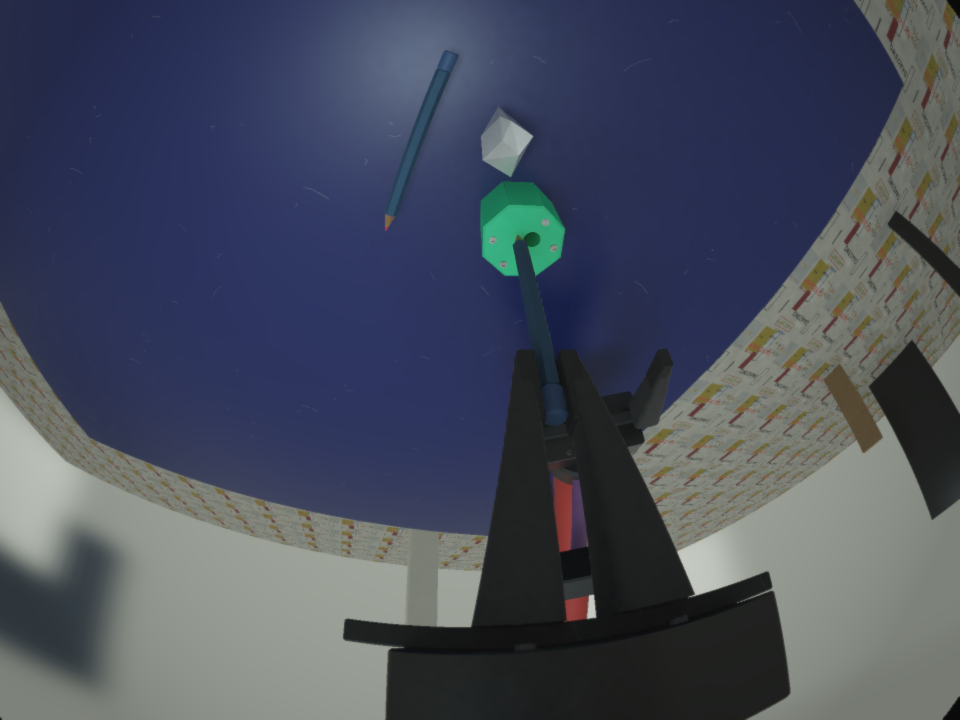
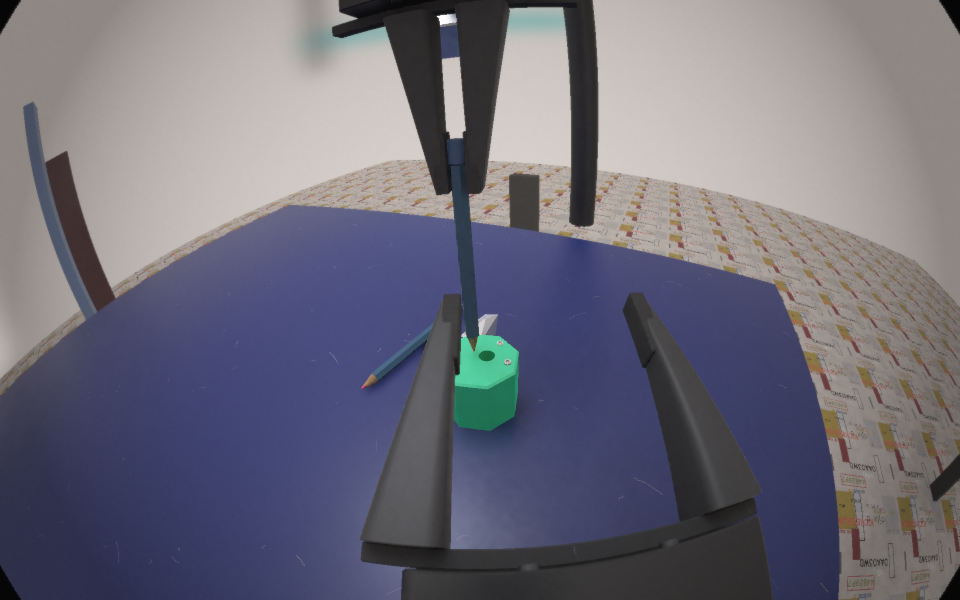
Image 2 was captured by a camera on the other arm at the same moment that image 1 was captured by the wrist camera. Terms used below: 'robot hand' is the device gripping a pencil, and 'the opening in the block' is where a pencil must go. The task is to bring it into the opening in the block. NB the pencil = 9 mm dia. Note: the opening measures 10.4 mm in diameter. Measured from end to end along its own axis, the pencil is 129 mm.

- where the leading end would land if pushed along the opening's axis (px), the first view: (517, 234)
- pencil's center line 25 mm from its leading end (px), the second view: (471, 319)
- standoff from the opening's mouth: 0.2 mm
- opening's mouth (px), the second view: (486, 355)
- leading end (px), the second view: (473, 351)
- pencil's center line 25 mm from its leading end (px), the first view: (522, 256)
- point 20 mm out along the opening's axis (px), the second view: (485, 330)
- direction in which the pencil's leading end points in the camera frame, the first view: [-0.01, -0.72, 0.70]
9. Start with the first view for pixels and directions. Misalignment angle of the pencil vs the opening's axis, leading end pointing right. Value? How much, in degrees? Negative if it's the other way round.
0
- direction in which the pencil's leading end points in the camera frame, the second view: [0.06, 0.85, 0.53]
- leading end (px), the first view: (517, 235)
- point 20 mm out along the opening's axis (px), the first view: (537, 256)
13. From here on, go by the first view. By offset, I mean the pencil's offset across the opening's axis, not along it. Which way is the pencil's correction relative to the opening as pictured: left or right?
Right
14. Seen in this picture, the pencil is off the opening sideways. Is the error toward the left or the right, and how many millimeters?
Toward the left, 7.5 mm
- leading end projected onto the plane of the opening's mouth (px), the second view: (474, 351)
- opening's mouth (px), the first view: (532, 239)
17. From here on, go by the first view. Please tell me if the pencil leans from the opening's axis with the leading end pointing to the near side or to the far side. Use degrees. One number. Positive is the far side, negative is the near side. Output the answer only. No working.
1
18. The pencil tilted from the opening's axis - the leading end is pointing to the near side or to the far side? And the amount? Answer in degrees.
1° to the far side
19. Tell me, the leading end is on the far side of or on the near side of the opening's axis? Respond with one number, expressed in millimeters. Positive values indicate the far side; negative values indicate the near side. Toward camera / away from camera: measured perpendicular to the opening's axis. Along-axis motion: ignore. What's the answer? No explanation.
-5.5
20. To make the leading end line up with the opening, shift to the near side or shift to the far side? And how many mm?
5.5 mm to the far side
